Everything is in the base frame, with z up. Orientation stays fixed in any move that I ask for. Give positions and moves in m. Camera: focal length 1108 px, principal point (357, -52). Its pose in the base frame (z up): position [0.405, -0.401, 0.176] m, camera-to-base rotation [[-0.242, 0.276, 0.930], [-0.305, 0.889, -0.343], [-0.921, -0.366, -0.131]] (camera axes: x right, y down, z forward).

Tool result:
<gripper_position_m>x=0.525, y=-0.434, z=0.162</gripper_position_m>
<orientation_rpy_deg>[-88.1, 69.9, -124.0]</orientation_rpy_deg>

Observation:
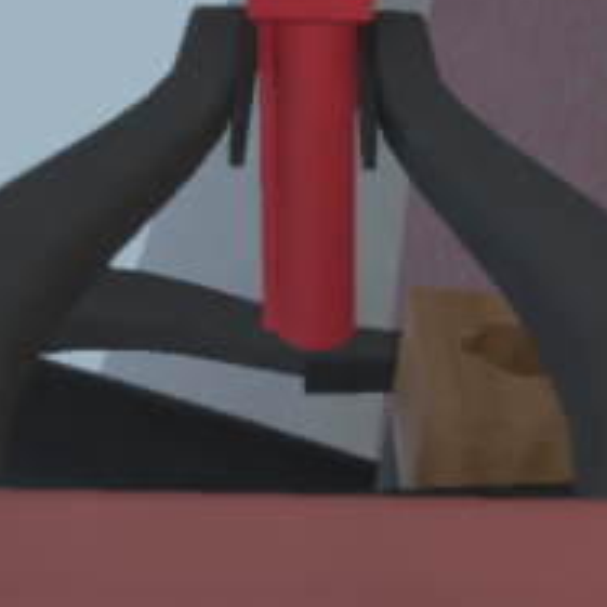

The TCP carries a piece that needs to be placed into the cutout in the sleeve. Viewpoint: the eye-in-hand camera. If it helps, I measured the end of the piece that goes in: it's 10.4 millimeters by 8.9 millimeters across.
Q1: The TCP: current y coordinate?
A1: -0.434

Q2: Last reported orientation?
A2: [-88.1, 69.9, -124.0]

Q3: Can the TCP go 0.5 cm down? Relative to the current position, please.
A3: x=0.000, y=0.000, z=-0.005

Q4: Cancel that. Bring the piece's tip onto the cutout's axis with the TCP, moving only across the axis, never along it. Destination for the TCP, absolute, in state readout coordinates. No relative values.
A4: x=0.523, y=-0.440, z=0.138
